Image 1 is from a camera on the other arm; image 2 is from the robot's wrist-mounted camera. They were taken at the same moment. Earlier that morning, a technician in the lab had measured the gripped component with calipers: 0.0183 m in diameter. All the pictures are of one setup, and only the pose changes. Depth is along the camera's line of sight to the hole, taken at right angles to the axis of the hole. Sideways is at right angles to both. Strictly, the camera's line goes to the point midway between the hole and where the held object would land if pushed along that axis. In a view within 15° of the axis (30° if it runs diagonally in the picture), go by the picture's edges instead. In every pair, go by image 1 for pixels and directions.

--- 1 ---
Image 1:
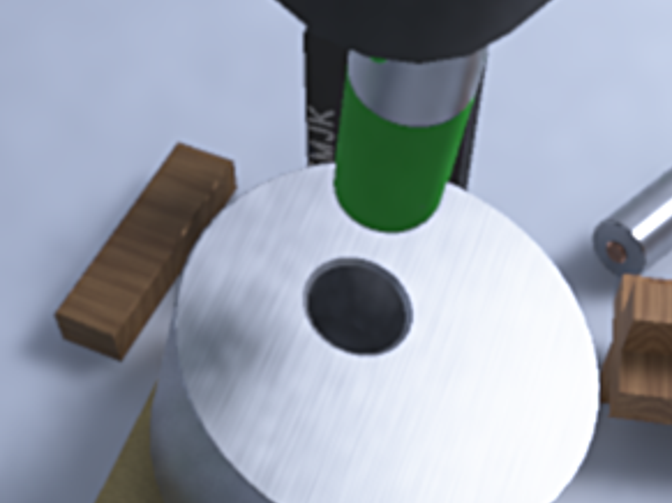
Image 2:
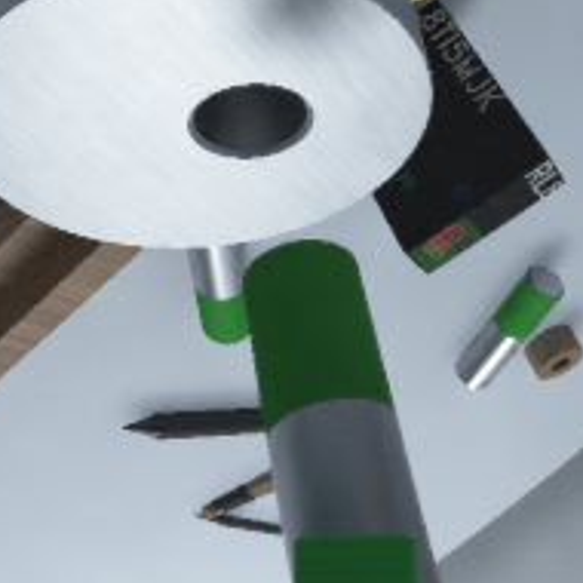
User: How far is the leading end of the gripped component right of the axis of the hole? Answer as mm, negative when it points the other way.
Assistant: -4.6

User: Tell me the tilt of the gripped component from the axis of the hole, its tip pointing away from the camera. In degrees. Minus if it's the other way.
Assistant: 9
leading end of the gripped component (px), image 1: (387, 186)
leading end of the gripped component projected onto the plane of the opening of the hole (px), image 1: (340, 286)

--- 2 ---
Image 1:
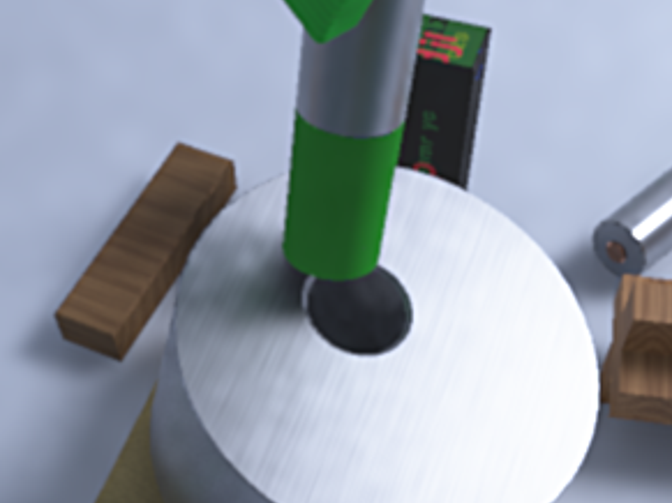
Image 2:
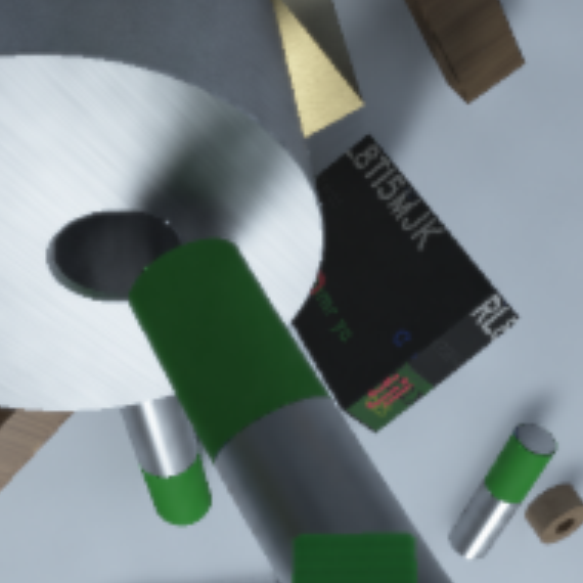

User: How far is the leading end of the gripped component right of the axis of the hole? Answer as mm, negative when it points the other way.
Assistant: -9.0

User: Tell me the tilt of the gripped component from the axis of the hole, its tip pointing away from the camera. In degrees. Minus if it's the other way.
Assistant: -16
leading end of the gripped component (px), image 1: (330, 251)
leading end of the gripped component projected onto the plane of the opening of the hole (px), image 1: (323, 269)

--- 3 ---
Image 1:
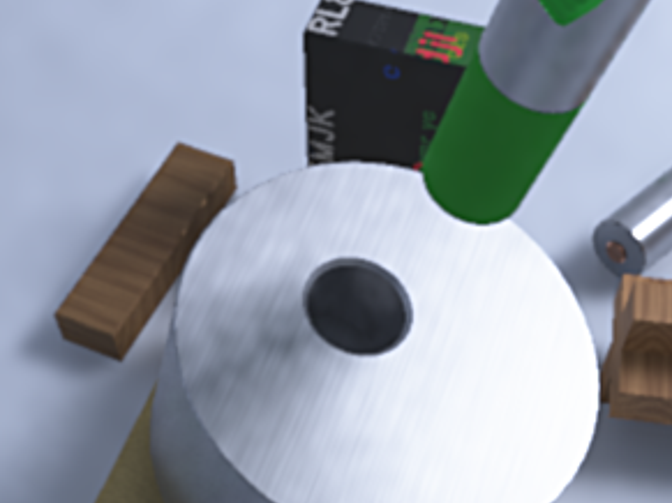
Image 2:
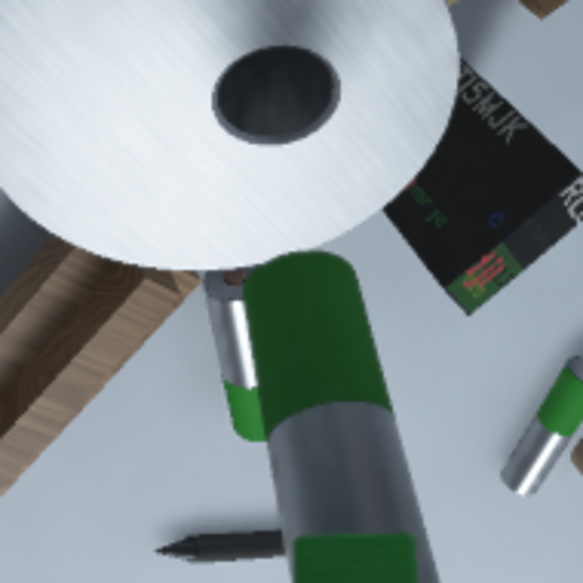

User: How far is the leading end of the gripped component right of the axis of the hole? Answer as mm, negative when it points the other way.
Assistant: 7.2

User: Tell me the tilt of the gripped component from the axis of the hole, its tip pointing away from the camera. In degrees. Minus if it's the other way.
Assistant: 2
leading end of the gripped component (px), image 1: (472, 181)
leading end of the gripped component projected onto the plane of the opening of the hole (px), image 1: (419, 273)

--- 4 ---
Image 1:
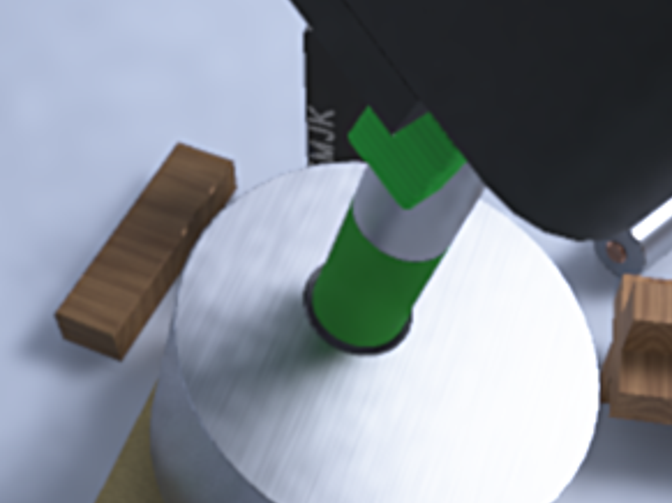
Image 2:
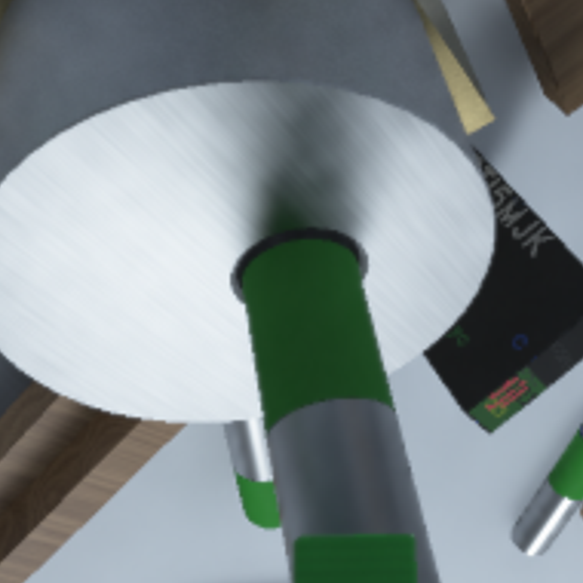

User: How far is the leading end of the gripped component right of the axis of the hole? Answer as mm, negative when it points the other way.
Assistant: 0.0

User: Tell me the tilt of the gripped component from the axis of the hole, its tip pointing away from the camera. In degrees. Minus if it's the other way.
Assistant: 0
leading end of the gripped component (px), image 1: (359, 305)
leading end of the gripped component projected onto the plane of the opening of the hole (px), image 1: (358, 306)
